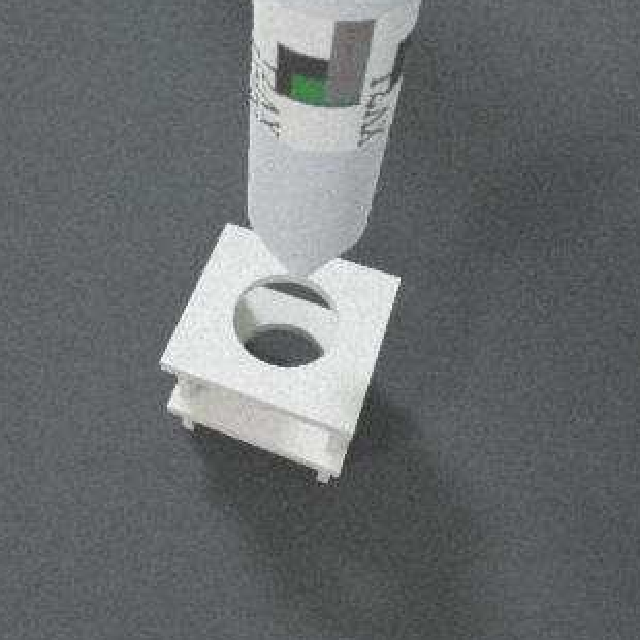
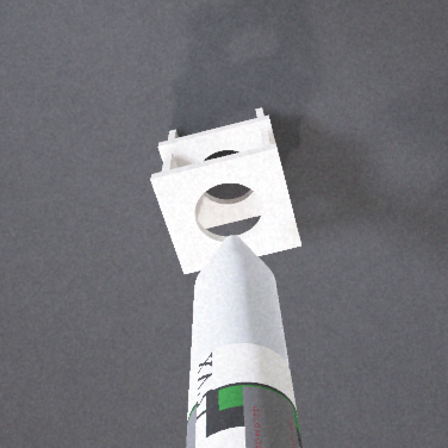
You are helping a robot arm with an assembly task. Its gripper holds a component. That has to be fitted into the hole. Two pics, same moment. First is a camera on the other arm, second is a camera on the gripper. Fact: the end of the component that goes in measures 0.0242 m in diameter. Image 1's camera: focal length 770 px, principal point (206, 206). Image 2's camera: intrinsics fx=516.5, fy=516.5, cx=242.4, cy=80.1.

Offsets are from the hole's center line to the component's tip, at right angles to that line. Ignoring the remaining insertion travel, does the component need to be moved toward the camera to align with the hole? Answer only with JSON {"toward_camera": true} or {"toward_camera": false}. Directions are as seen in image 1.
{"toward_camera": true}
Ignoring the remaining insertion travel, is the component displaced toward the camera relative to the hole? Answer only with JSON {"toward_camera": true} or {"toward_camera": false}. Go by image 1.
{"toward_camera": false}
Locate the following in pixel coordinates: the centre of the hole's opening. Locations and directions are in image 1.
(285, 318)
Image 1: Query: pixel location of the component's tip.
(299, 267)
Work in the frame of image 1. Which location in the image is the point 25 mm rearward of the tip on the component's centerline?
(308, 199)
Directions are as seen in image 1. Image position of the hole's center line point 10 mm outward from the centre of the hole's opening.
(288, 298)
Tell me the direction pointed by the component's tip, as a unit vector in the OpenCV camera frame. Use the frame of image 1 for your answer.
[0.02, 0.60, 0.80]
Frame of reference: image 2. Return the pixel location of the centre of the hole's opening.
(229, 213)
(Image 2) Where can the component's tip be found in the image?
(233, 242)
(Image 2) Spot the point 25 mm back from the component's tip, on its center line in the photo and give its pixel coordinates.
(236, 296)
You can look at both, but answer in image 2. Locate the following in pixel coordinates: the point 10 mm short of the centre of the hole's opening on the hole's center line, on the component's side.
(230, 229)
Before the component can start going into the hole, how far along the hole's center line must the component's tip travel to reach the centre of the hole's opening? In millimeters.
21 mm
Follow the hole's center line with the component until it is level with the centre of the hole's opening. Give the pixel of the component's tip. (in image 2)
(231, 207)
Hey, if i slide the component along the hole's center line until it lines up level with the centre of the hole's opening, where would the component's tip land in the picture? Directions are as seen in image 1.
(293, 313)
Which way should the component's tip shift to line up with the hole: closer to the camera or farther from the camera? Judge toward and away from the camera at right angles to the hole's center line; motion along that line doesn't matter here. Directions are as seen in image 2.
Farther
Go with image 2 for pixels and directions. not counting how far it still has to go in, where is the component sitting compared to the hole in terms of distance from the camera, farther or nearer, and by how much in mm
nearer, 2 mm
